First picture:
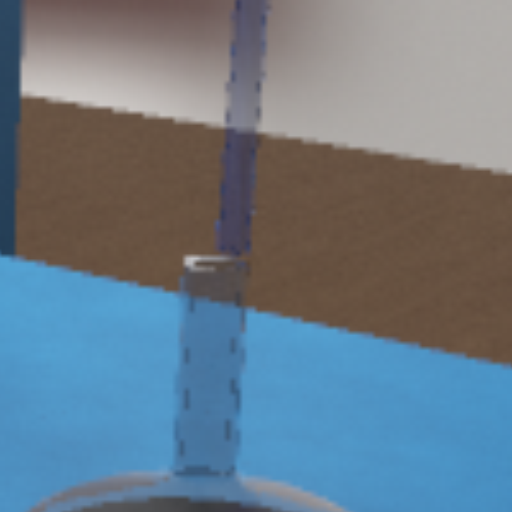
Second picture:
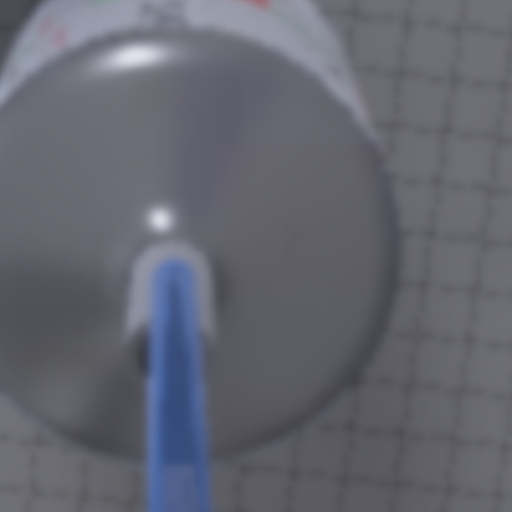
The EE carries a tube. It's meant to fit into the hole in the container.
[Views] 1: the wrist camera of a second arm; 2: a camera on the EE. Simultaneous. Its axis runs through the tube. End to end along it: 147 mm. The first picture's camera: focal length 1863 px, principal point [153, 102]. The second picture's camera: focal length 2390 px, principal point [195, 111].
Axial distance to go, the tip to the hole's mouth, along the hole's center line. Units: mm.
0.1 mm

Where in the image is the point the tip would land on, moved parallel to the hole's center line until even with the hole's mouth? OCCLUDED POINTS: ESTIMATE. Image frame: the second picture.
[173, 280]

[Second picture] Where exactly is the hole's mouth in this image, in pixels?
[168, 357]

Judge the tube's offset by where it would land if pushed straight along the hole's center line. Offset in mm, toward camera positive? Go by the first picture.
-7.8 mm

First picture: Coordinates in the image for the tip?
[233, 250]

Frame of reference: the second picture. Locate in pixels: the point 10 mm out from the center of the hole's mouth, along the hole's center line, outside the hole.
[167, 386]

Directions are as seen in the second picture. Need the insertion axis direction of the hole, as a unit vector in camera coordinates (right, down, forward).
[0.00, -0.19, 0.98]

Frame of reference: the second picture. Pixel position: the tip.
[173, 281]

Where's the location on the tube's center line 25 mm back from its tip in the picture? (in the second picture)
[175, 350]

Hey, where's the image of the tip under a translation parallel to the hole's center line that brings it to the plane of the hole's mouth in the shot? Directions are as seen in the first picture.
[233, 251]

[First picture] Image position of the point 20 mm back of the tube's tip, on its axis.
[243, 115]

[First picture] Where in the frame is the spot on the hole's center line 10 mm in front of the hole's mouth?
[220, 195]

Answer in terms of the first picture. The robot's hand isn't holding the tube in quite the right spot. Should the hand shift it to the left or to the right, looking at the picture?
It should shift it to the left.

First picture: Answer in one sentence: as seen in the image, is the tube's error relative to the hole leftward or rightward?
Its error is rightward.

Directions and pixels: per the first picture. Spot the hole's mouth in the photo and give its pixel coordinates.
[216, 264]

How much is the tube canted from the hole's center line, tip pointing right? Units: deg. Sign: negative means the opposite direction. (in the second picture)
-0.9
